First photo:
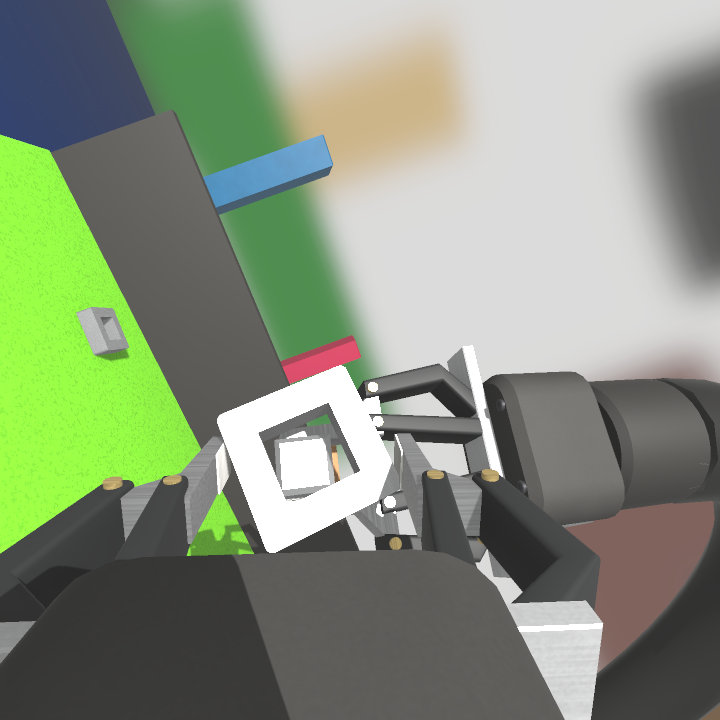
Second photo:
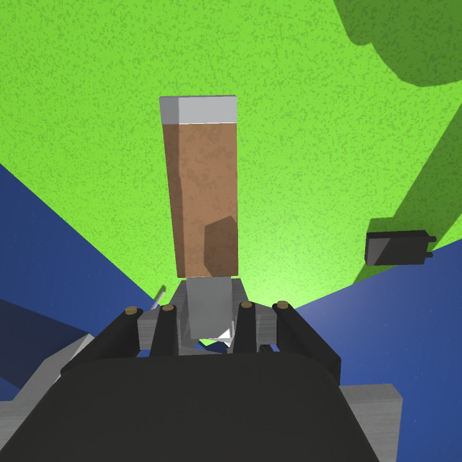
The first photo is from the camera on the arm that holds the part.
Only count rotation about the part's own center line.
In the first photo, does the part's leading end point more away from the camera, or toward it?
away

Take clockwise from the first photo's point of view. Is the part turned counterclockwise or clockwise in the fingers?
counterclockwise

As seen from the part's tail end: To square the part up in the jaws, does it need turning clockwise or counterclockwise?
clockwise
